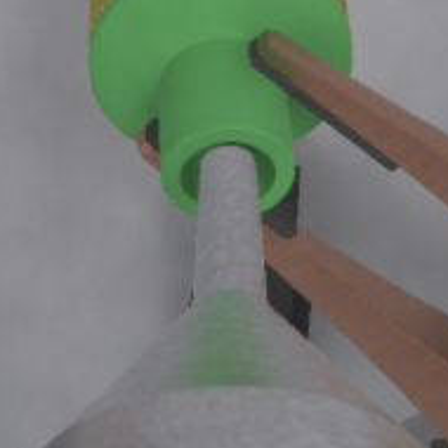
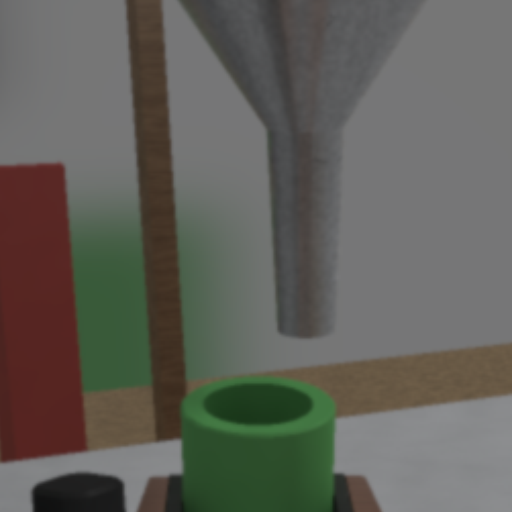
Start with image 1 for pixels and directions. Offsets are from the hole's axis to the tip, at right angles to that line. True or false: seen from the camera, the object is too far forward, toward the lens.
True

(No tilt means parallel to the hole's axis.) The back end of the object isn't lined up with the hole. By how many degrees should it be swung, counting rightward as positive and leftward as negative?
+2°

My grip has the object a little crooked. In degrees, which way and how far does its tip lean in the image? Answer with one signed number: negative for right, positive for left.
-2°
